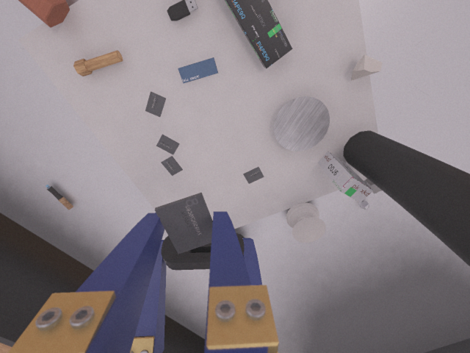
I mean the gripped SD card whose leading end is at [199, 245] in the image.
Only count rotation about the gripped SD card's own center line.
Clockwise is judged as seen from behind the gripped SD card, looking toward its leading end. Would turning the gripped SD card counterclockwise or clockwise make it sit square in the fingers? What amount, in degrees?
9° clockwise

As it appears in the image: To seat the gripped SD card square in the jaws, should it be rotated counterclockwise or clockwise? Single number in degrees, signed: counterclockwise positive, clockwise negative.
-9

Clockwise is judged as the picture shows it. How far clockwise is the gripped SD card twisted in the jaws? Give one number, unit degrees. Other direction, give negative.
-9

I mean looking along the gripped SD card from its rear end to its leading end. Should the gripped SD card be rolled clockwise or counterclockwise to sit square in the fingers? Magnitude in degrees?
9° clockwise
